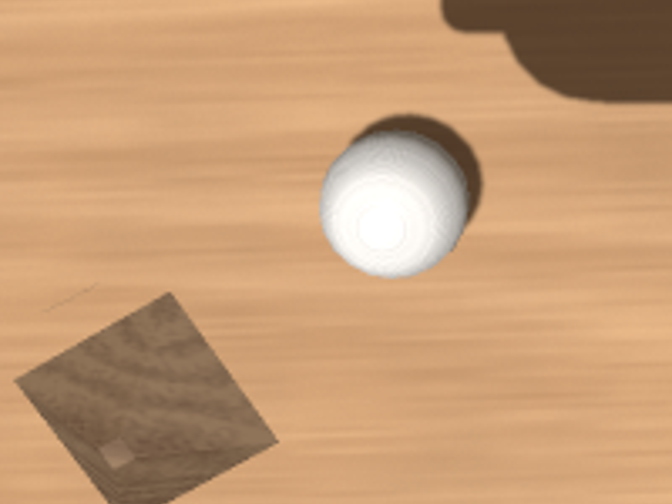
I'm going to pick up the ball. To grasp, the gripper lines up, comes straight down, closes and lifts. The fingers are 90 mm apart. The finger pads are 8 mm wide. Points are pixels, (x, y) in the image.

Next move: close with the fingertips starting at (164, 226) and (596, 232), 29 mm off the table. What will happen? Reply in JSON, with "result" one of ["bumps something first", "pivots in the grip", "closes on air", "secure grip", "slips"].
{"result": "slips"}
